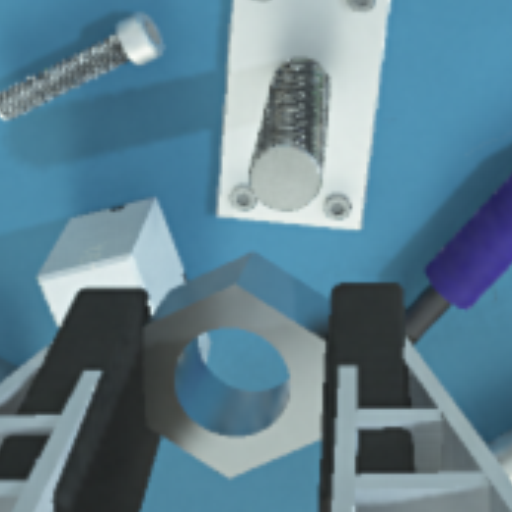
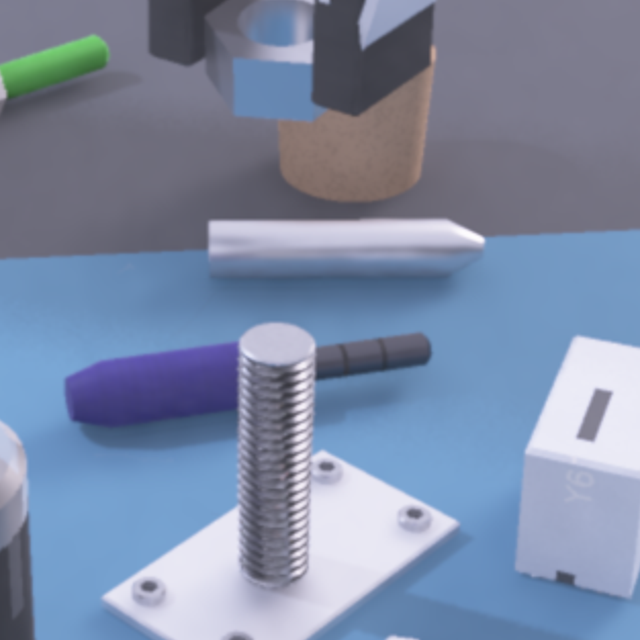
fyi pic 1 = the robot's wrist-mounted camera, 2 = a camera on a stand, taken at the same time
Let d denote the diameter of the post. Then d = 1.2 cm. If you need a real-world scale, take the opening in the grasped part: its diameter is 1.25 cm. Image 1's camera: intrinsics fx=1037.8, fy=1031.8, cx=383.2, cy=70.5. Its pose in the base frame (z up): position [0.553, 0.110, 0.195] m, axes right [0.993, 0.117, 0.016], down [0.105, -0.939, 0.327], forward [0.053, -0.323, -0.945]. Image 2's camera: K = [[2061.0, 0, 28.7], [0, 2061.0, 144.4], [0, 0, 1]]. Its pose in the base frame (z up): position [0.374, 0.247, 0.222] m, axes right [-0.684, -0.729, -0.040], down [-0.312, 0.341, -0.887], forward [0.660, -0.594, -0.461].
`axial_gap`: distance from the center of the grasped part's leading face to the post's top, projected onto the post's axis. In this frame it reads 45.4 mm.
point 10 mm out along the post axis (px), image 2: (278, 286)
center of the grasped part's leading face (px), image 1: (251, 341)
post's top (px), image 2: (277, 342)
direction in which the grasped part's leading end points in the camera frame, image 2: [0.07, 0.79, 0.61]
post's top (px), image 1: (285, 179)
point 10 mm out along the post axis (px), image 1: (280, 208)
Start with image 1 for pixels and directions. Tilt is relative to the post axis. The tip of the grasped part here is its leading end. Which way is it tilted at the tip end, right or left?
right
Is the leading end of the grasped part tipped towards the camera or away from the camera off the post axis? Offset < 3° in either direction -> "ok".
away
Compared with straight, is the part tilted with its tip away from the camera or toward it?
It's tilted with its tip away from the camera.
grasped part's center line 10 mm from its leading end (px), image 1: (232, 382)
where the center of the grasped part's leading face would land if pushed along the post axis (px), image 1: (281, 175)
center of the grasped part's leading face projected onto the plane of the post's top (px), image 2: (277, 345)
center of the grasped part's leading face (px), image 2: (281, 80)
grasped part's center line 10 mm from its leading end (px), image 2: (282, 22)
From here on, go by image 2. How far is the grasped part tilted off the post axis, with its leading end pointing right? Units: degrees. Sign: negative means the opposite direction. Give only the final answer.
+1
